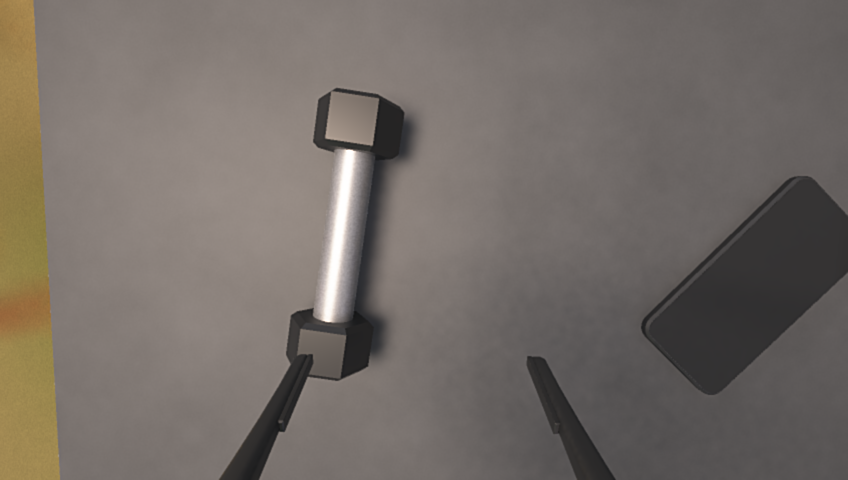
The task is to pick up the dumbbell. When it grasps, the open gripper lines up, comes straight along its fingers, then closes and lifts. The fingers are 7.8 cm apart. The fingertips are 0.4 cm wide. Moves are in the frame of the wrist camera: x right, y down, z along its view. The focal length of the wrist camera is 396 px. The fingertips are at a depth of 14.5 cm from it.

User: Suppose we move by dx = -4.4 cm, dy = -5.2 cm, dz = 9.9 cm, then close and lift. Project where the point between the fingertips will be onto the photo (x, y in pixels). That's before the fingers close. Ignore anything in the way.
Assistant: (350, 225)

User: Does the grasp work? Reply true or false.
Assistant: true

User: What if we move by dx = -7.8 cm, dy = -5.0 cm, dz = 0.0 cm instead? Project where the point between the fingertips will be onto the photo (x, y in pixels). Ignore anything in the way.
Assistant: (205, 222)

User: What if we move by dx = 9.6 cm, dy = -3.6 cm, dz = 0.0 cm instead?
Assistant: (682, 260)

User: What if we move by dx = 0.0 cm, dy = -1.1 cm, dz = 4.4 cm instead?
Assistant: (421, 309)

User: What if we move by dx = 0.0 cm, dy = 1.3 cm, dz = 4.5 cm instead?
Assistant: (421, 358)
